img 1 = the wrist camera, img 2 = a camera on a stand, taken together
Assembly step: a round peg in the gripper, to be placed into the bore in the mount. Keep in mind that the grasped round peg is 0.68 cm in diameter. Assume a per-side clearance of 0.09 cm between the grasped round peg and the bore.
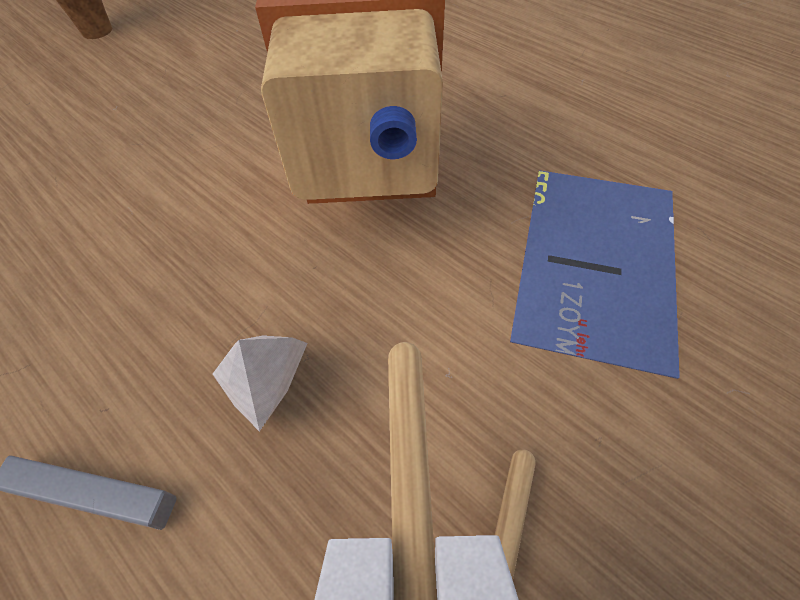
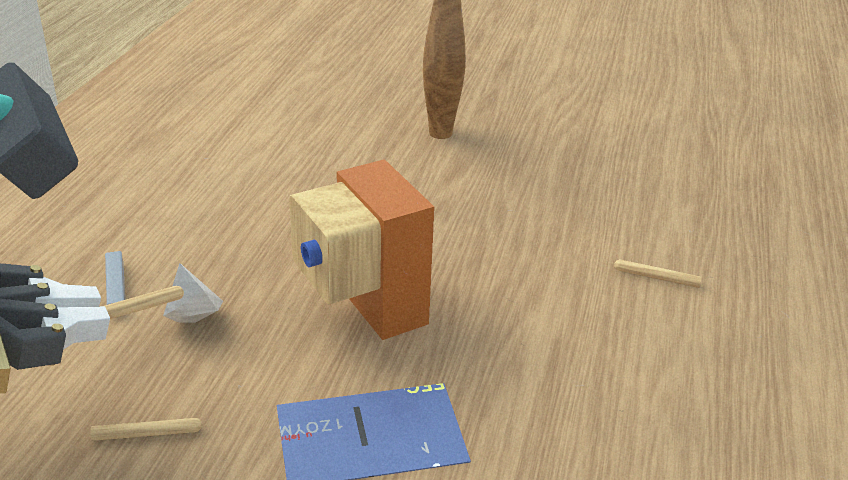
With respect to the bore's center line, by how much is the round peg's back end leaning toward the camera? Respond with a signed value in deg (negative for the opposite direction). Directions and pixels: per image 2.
0
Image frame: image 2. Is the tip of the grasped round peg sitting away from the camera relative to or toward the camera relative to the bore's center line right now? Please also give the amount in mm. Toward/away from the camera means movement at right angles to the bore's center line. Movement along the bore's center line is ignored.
0 mm
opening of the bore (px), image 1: (393, 140)
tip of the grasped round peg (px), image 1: (404, 344)
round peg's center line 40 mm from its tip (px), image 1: (413, 562)
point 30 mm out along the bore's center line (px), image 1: (397, 221)
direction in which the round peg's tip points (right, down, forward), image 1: [-0.03, -0.84, 0.54]
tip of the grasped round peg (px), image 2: (183, 290)
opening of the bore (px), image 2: (305, 255)
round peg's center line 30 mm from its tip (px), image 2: (120, 308)
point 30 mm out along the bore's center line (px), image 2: (250, 271)
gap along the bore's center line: 64 mm
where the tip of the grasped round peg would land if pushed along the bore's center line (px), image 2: (305, 255)
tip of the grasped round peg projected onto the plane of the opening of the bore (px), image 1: (393, 140)
